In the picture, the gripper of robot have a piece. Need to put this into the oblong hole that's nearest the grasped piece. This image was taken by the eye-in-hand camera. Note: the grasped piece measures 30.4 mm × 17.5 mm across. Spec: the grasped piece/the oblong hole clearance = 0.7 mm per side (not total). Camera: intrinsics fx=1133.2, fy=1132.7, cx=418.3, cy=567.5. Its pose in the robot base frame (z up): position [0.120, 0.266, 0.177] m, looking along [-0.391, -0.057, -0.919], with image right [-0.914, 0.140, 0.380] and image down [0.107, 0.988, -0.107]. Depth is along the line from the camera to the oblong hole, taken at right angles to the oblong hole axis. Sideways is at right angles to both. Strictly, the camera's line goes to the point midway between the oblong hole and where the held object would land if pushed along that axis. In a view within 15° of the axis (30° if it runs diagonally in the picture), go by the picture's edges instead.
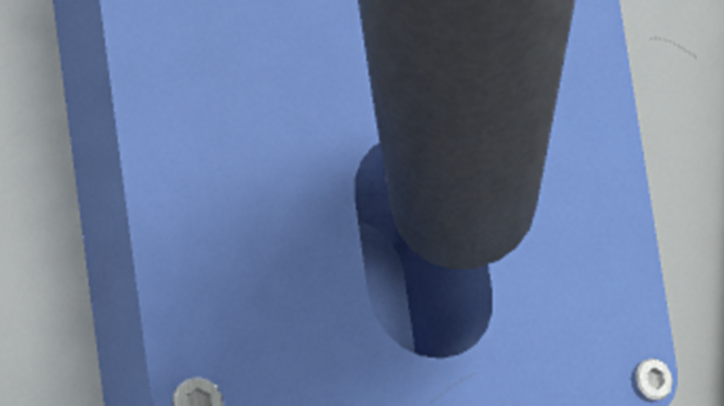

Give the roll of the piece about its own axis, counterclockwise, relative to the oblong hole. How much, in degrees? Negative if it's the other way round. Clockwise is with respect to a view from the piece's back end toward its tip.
1.1

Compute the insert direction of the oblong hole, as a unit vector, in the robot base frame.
[0.00, 0.00, -1.00]

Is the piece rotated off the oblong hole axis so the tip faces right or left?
Right

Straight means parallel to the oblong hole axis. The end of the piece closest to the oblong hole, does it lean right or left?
It leans right.

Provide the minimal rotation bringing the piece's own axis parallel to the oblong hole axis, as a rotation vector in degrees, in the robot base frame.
[-1, -24, 0]

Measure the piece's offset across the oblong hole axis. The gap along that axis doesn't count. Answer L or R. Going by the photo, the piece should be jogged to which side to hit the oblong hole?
R

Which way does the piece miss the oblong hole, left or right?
left

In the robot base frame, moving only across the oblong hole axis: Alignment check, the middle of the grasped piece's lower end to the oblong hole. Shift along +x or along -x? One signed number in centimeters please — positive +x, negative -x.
-0.5

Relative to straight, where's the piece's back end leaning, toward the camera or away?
It's leaning toward the camera.

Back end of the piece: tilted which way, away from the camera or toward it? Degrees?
Toward the camera, 18.2°

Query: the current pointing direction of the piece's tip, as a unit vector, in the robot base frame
[-0.41, 0.02, -0.91]

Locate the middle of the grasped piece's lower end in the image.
(454,145)

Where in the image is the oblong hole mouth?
(425,246)

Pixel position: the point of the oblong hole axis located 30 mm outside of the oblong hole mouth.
(526,149)

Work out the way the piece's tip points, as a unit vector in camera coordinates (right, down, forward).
[0.03, 0.07, 1.00]

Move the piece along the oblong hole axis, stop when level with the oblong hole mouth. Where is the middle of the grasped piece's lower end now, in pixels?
(389,217)
